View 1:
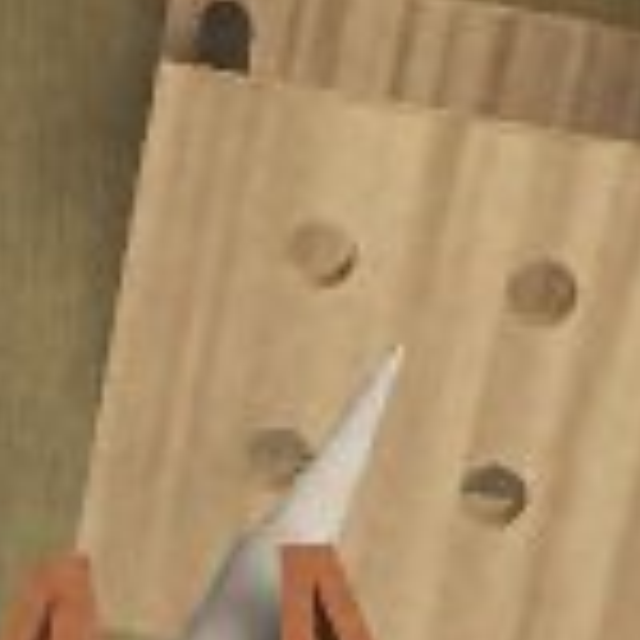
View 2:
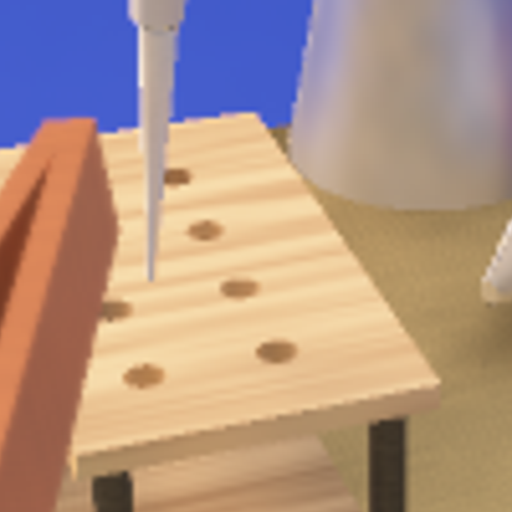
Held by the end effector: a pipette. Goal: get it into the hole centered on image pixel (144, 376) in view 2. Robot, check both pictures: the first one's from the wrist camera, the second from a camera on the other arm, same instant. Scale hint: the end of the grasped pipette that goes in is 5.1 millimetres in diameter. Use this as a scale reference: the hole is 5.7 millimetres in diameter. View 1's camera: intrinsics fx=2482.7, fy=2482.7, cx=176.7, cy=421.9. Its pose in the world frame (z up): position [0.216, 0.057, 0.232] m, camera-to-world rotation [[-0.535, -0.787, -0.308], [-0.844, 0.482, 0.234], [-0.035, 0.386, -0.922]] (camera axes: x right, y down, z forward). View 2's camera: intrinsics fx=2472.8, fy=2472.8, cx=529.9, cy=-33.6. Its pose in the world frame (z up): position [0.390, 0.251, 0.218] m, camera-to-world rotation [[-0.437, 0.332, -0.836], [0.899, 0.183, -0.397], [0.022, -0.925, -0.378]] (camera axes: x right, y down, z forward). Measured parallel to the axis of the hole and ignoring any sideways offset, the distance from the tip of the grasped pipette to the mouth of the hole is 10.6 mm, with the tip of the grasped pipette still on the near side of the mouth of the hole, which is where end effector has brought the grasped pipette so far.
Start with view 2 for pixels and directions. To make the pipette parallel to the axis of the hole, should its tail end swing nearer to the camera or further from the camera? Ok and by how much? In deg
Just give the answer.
12° further
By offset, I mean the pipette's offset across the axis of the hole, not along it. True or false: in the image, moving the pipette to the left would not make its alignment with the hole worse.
True
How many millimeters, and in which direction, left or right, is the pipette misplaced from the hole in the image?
1.4 mm, right
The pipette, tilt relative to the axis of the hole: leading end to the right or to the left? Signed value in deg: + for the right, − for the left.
-3
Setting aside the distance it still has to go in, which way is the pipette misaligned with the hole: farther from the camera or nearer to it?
Farther
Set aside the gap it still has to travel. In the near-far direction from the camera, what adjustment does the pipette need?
Move it nearer the camera.
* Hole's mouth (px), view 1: [319, 255]
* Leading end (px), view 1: [397, 350]
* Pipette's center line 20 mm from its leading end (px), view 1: [348, 443]
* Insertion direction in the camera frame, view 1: [0.04, -0.39, 0.92]
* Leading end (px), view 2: [151, 278]
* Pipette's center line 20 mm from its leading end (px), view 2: [154, 159]
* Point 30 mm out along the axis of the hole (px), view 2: [135, 170]
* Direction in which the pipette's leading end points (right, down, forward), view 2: [-0.10, 0.83, 0.55]
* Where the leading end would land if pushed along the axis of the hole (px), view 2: [154, 348]
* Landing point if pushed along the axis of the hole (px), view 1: [390, 302]
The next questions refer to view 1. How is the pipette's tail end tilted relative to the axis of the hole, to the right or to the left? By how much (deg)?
12° left
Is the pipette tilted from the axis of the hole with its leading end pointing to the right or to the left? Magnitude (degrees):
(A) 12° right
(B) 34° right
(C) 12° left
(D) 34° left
A
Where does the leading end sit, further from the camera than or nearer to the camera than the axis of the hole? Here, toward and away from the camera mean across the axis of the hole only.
Further
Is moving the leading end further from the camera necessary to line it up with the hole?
No
